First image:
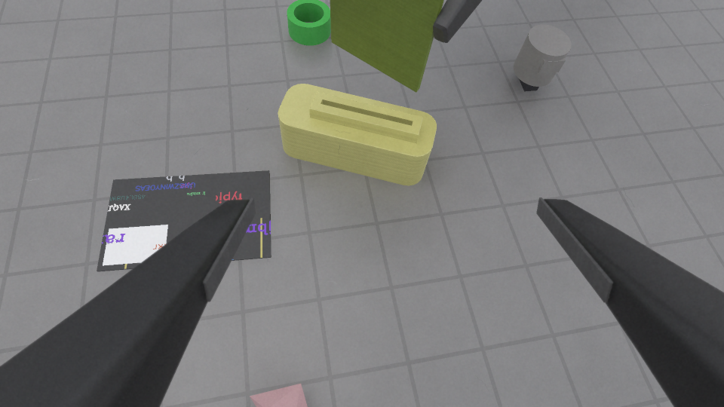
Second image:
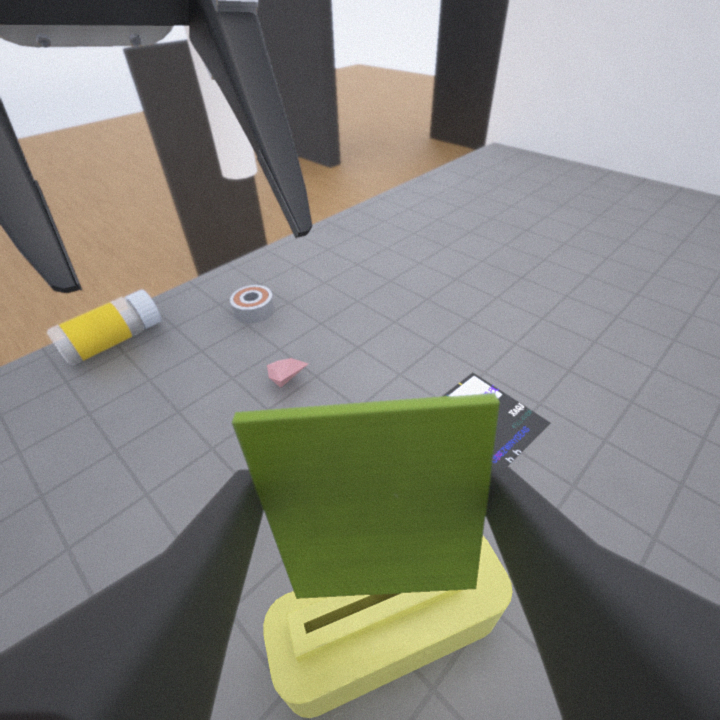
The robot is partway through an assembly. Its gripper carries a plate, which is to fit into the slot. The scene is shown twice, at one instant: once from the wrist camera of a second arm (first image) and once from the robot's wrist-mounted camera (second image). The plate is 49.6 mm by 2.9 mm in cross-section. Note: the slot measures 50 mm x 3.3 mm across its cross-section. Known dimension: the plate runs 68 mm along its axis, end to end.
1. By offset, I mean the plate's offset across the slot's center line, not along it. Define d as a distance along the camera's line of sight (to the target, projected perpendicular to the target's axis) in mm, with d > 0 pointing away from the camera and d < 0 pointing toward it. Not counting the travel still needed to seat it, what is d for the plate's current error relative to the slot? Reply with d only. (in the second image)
-6.1
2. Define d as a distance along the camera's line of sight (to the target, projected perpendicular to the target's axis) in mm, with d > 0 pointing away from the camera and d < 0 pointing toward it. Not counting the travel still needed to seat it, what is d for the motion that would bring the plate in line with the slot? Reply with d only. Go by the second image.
6.1
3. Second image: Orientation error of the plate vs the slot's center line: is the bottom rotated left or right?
right
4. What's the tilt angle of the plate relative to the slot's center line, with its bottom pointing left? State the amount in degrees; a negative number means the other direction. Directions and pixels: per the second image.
-4
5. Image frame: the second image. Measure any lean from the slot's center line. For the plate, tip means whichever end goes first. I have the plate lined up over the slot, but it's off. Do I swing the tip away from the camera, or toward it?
Away from the camera.
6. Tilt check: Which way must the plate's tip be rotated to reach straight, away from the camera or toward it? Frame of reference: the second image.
The tip must be rotated 8° away from the camera.
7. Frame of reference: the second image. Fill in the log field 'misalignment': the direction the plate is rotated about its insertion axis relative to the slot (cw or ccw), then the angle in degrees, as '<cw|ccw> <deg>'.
cw 20
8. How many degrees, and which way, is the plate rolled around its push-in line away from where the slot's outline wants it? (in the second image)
20° clockwise.
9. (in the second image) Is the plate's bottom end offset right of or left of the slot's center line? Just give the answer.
right
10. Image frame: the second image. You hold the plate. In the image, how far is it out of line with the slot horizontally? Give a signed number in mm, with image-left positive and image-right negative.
-2.4 mm
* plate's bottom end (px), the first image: (374, 65)
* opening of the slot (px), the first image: (366, 112)
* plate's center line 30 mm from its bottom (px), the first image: (379, 20)
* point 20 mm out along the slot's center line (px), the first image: (369, 85)
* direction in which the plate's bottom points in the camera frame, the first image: [-0.04, 0.35, 0.94]
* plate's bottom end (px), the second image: (385, 589)
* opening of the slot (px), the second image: (377, 598)
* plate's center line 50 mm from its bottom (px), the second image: (370, 470)
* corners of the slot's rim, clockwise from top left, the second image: (303, 623), (441, 565), (446, 574), (305, 634)
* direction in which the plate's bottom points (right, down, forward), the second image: [0.09, 0.81, 0.58]
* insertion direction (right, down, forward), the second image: [0.03, 0.72, 0.69]
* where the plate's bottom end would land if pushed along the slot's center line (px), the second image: (383, 619)
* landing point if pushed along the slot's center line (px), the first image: (370, 103)
